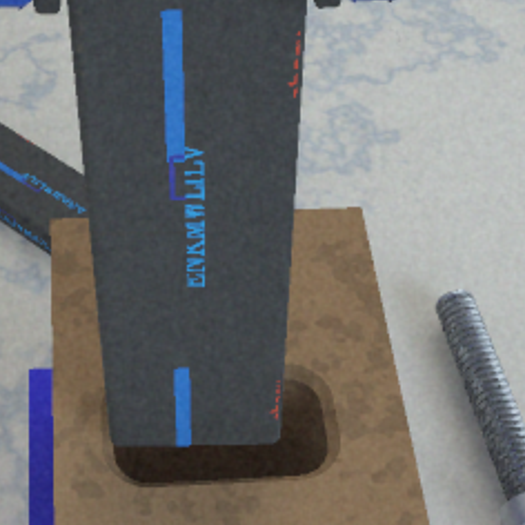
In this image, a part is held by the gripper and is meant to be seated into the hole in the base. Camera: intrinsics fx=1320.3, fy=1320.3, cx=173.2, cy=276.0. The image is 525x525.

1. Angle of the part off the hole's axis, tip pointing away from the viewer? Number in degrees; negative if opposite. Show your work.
Tip at (194, 420)
50 mm back along its center line: (189, 126)
If it were straight, that would be at (209, 146)
The difference has a component of 19.6 px away from the viewer
At about 6.94 px/mm, that's 19.6 / 6.94 = 2.8 mm
Its top leans asin(2.8 / 50) = 3° that way, so its tip points toward the viewer
Final answer: -3
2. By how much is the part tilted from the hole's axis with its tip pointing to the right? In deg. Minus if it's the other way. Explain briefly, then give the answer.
Tip at (194, 420)
50 mm back along its center line: (189, 126)
If it were straight, that would be at (209, 146)
The difference has a component of 21.7 px to the left
At about 9.85 px/mm, that's 21.7 / 9.85 = 2.2 mm
Its top leans asin(2.2 / 50) = 3° that way, so its tip points to the right
Final answer: 3
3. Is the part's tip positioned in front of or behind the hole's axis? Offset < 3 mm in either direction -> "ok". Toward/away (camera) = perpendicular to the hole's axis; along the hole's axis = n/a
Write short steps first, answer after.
Tip at (194, 420), hole at (219, 423)
Gap along the axis ≈ 1.9 mm
Pushed straight in, it lands at (194, 428)
Its miss has a component of 7.0 px toward the viewer
Scale that way ≈ 6.42 px/mm
Offset = 7.0 / 6.42 = 1.1 mm
Final answer: ok
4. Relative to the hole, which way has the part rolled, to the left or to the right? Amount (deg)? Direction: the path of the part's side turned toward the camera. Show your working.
Across its tip, its midline runs from (116, 421) to (272, 419)
Matched to the hole, that would run from (116, 425) to (272, 415)
So it's rolled about 4° to the left
Final answer: 4° left
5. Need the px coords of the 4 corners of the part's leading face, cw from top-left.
(117, 398), (271, 396), (274, 442), (115, 445)
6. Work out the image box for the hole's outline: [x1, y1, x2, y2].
[110, 370, 334, 479]
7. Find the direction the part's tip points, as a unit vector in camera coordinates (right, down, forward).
[0.02, 0.68, 0.73]
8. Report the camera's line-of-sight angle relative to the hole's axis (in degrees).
33
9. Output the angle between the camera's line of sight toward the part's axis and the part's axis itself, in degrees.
37
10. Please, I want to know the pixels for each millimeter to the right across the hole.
7.6
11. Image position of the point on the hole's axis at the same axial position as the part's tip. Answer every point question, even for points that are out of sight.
(220, 415)
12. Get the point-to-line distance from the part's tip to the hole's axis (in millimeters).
3.5
